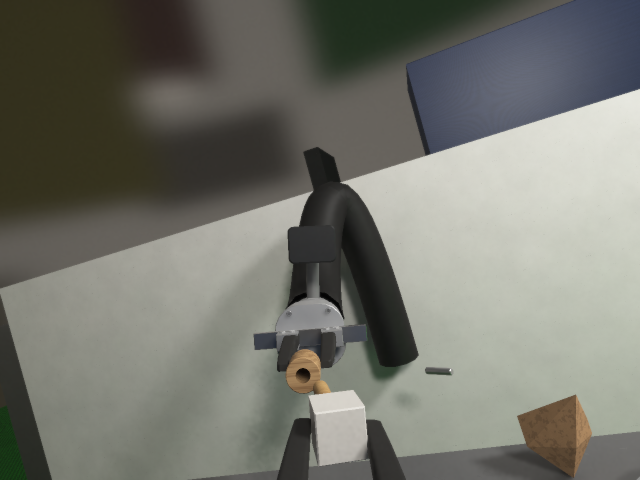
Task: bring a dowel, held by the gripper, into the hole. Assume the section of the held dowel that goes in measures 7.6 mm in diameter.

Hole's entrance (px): x=303, y=375
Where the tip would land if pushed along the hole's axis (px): x=320, y=382
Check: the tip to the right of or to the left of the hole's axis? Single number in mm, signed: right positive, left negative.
+9
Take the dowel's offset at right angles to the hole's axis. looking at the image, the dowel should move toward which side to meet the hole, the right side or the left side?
the left side
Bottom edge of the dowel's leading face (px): x=320, y=396
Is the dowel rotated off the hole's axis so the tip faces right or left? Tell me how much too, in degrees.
8° left
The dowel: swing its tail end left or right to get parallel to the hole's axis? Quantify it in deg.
8° left
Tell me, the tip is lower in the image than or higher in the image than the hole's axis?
Lower
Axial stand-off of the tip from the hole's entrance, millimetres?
Hard to tell from nearly end-on: roughly 2 to 25 mm. A look from the side would help.
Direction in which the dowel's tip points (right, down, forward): [-0.13, 0.09, 0.99]
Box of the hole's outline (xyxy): [295, 368, 310, 383]
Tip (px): x=320, y=388
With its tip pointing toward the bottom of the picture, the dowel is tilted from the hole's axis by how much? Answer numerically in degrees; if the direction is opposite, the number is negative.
-1
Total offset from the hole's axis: 10 mm
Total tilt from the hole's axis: 8°
